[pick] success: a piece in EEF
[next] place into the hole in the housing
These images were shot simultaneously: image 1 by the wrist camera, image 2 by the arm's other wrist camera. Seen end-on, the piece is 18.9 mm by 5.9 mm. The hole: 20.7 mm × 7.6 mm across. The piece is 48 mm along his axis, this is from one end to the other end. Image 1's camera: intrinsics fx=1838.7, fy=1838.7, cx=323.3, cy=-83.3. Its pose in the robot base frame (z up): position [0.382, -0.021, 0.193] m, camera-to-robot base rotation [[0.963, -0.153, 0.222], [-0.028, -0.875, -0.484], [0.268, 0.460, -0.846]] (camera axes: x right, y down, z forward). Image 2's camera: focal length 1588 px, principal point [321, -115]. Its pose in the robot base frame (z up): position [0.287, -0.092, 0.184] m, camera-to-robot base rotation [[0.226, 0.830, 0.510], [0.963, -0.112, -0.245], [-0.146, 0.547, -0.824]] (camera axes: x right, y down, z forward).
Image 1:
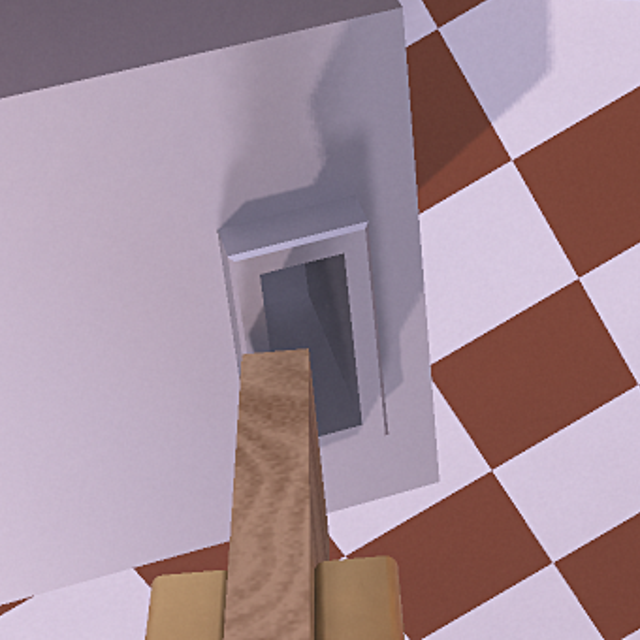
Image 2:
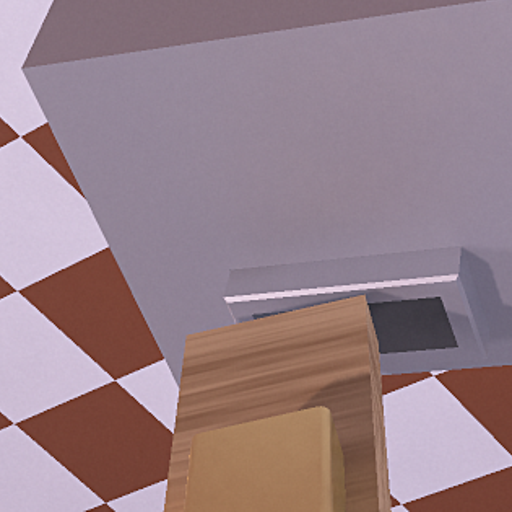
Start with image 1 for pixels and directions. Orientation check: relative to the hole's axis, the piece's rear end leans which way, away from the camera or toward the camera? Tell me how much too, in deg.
16 degrees toward
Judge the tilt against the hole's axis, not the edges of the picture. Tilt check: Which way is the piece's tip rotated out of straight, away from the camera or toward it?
The tip is rotated 16° away from the camera.
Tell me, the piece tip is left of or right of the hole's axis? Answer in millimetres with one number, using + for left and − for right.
5.1
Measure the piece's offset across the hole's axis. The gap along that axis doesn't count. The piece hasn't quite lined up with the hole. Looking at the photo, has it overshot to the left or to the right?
It has overshot to the left.
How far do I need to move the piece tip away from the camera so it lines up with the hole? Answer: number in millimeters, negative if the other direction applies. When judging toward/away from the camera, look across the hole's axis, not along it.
-5.3
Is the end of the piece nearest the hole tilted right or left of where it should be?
right
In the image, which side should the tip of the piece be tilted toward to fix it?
Left
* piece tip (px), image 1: [286, 444]
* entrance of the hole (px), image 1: [312, 352]
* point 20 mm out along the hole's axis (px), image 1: [378, 516]
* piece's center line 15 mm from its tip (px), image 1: [284, 547]
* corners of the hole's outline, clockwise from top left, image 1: [259, 274], [344, 253], [362, 424], [283, 446]
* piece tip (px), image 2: [282, 338]
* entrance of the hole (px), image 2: [354, 330]
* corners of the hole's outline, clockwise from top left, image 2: [251, 314], [440, 296], [458, 347], [273, 363]
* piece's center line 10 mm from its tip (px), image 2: [281, 396]
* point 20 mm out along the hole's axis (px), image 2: [327, 494]
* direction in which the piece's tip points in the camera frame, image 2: [-0.01, -0.29, 0.96]
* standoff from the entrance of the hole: 4.0 mm
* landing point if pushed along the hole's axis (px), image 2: [288, 308]
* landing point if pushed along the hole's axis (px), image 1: [275, 413]
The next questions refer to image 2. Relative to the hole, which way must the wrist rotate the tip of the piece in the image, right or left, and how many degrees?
Right, 6 degrees
